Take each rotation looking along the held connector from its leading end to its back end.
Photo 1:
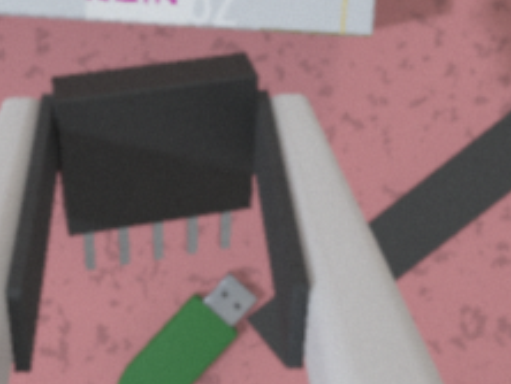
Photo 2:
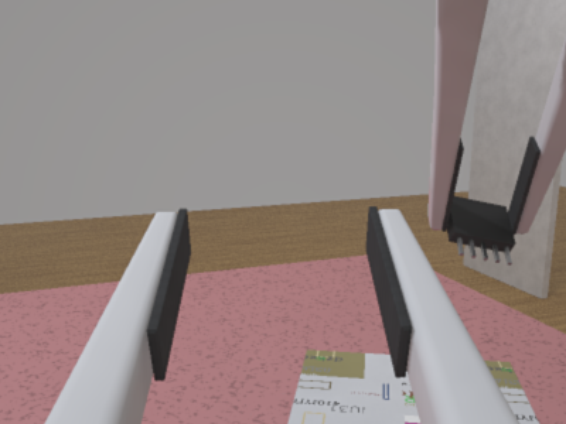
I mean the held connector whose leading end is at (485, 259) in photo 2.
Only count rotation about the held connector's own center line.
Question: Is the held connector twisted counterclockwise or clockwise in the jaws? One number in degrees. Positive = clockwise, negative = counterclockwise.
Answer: +12
